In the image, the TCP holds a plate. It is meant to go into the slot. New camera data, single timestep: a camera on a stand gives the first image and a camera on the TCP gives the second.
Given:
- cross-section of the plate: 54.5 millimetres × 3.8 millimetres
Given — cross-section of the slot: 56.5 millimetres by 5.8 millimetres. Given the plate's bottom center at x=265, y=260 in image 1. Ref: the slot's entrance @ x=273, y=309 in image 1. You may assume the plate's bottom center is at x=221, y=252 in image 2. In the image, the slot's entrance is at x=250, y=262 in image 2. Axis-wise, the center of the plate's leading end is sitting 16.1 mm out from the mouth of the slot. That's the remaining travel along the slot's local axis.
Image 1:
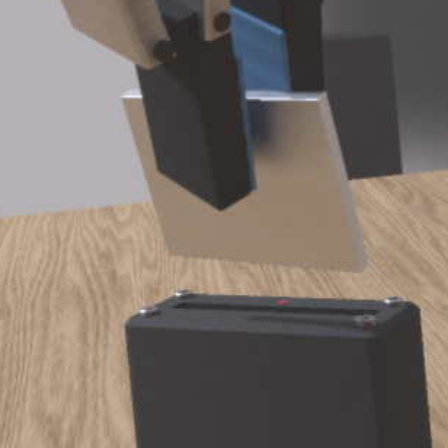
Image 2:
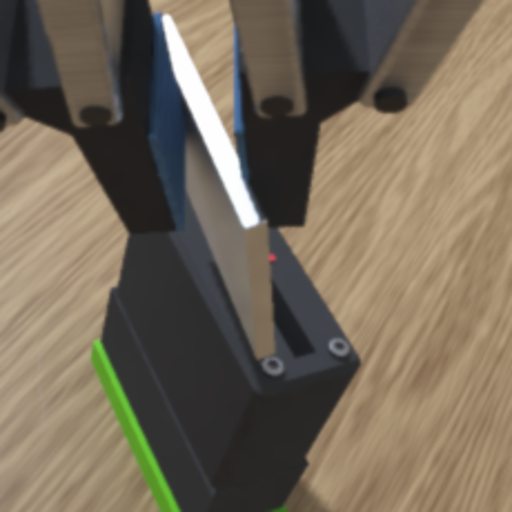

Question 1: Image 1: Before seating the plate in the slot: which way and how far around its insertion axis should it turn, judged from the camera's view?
counterclockwise 6°
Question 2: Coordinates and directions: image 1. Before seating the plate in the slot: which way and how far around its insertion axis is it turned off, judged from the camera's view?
clockwise 6°
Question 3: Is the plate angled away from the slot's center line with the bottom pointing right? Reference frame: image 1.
yes
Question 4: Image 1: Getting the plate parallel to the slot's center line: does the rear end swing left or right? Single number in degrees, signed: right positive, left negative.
9
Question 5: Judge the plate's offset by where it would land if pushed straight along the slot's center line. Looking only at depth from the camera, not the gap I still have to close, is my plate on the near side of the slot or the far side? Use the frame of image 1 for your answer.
It's on the near side.
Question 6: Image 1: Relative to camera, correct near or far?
Far
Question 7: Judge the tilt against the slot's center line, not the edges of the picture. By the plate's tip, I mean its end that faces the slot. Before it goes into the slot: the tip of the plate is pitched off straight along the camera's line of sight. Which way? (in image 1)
Away from the lens
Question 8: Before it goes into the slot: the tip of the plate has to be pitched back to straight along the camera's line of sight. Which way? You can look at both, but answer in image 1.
Toward the lens
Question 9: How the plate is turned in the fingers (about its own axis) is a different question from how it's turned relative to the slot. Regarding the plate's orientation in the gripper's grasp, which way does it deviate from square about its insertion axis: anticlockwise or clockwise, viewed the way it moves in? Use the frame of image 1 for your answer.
Anticlockwise
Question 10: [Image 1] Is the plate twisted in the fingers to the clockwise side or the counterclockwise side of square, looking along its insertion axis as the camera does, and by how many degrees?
the counterclockwise side, 19 degrees
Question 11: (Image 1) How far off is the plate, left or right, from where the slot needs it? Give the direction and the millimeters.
0.9 mm left
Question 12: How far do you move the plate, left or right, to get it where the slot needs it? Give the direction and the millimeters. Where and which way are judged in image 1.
0.9 mm right
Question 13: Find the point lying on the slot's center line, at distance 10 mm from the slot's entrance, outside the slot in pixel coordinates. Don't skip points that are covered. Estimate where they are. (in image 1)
x=269, y=269
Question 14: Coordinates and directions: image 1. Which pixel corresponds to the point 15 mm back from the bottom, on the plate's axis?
x=249, y=205
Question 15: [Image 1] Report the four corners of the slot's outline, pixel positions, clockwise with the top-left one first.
x=170, y=308, x=182, y=302, x=382, y=310, x=372, y=316
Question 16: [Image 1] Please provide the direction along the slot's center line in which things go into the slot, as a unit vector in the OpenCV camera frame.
[0.09, 0.99, 0.04]
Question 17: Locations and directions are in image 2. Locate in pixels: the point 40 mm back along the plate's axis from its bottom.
x=204, y=124
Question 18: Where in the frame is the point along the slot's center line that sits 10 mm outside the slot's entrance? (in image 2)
x=261, y=234
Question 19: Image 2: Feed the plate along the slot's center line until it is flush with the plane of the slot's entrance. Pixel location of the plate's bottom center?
x=205, y=299
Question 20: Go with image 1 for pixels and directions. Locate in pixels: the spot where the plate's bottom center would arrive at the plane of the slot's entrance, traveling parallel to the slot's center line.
x=271, y=326
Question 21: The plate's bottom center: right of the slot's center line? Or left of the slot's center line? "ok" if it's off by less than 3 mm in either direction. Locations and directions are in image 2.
left
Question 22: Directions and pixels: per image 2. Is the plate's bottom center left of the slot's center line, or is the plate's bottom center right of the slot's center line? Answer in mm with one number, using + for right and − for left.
-7.0
